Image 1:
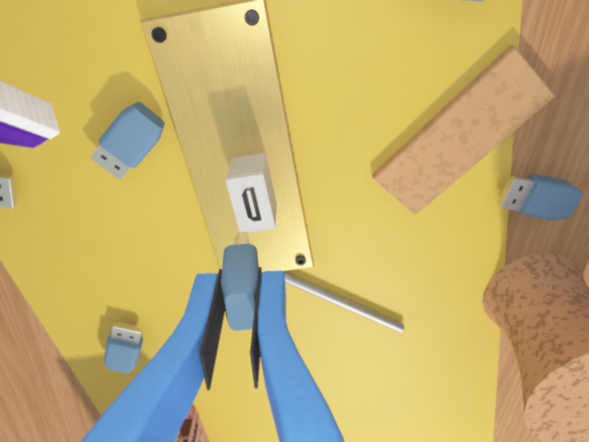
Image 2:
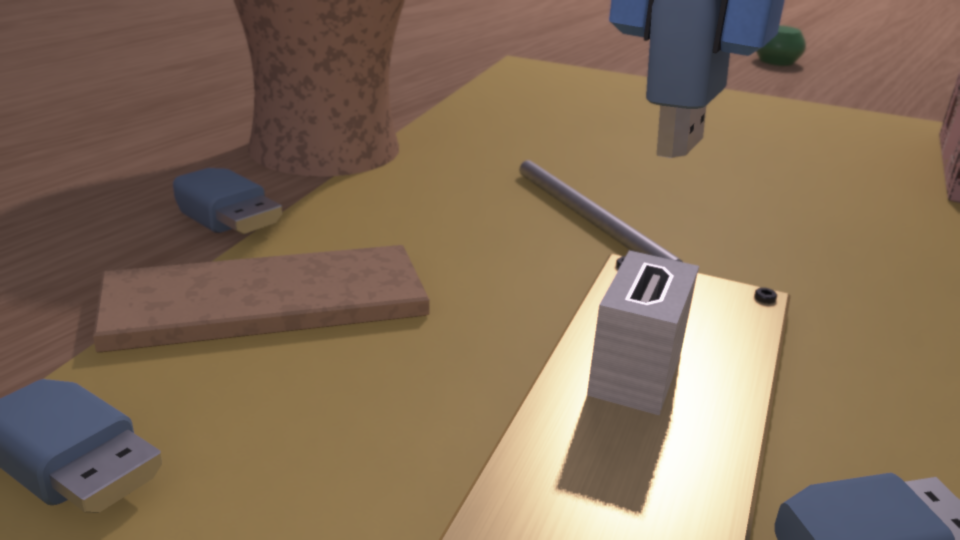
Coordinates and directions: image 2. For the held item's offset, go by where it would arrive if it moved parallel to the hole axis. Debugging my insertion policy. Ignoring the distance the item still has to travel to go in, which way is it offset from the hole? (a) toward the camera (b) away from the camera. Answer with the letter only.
b
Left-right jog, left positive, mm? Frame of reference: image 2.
1.1 mm
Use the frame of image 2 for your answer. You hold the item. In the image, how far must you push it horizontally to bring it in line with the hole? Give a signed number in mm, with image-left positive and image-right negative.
+1.1 mm
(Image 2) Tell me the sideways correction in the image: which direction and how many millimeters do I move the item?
Left, 1.1 mm
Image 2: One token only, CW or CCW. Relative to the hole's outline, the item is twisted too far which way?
CW
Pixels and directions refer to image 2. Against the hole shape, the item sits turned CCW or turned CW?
CW
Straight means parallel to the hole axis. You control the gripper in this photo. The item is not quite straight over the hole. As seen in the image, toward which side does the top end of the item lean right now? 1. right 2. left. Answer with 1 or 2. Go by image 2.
2
